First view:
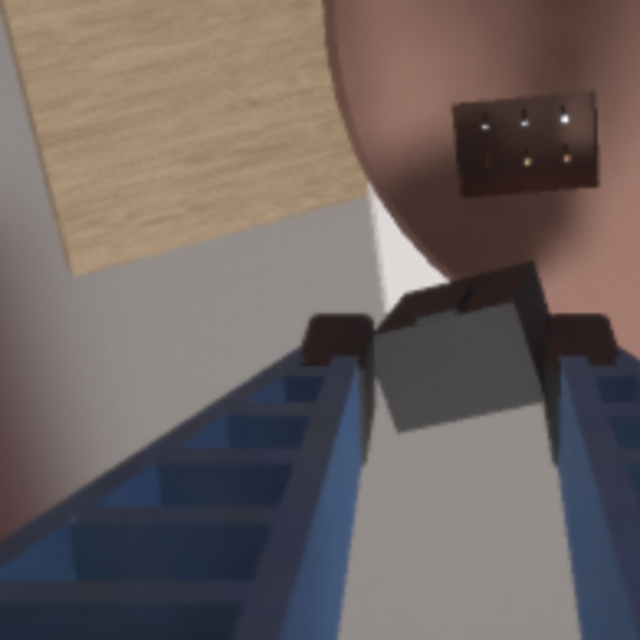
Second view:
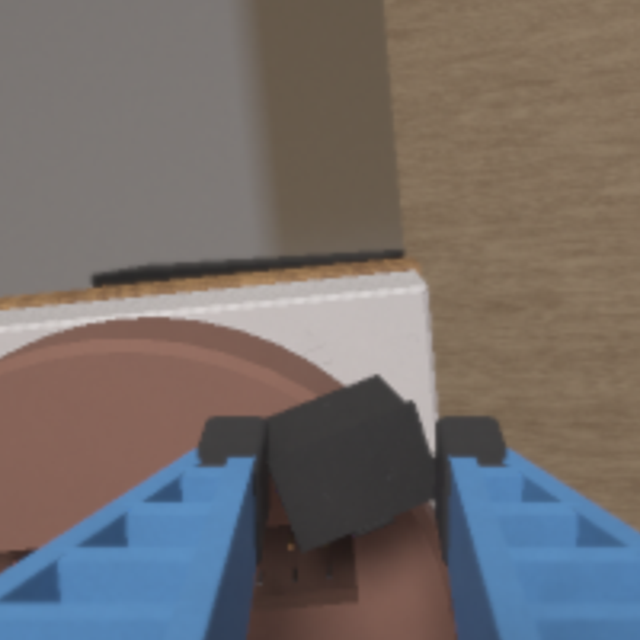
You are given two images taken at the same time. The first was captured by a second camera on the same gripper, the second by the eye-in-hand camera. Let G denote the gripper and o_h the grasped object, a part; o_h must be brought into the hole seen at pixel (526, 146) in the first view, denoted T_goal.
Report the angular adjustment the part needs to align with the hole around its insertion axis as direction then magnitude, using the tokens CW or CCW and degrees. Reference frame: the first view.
CW 14
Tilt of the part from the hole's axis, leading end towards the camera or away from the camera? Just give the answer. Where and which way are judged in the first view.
away
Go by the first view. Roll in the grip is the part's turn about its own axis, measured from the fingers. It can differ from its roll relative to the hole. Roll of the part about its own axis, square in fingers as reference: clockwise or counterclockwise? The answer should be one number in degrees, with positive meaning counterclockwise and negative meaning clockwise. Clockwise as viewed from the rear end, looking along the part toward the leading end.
18
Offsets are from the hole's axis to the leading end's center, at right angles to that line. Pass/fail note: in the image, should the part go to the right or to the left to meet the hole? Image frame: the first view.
To the right
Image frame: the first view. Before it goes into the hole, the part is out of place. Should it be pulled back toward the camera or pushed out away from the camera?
Pulled back
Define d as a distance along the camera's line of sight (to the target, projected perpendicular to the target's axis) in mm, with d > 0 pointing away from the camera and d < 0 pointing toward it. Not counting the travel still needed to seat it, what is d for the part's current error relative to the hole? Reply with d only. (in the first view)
23.7
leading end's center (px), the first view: [483, 320]
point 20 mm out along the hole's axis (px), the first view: [531, 192]
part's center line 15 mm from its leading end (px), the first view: [461, 357]
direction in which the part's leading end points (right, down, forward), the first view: [0.23, -0.39, 0.89]
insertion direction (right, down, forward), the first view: [0.01, -0.48, 0.88]
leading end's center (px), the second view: [329, 439]
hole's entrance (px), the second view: [292, 566]
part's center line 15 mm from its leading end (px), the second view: [350, 468]
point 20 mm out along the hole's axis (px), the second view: [288, 606]
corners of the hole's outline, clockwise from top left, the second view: [224, 530], [351, 518], [359, 602], [234, 614]
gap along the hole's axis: 10.1 mm
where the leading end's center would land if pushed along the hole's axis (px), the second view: [329, 426]
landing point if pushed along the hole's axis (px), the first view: [483, 292]
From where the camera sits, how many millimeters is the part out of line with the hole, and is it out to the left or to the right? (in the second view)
6.3 mm, to the right
